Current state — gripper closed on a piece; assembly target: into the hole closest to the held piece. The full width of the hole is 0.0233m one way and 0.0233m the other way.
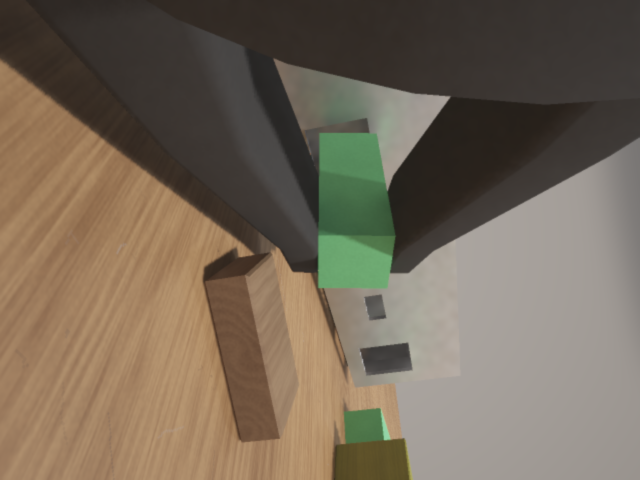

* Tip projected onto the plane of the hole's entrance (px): (346, 150)
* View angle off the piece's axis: 31 deg
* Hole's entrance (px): (341, 151)
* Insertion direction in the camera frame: [0.00, -0.66, 0.75]
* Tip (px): (346, 157)
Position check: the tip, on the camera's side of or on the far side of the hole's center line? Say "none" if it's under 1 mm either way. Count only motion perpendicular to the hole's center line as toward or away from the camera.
none
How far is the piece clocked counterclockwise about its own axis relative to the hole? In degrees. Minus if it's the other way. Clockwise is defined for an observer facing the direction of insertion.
-13
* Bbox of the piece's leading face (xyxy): [319, 132, 376, 181]
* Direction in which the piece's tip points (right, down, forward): [0.00, -0.66, 0.75]
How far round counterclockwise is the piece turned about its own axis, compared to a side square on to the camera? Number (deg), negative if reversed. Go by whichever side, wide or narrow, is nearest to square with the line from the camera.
-6
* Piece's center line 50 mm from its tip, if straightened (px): (353, 247)
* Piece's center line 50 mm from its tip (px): (353, 247)
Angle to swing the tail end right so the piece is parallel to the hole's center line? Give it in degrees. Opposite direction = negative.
0
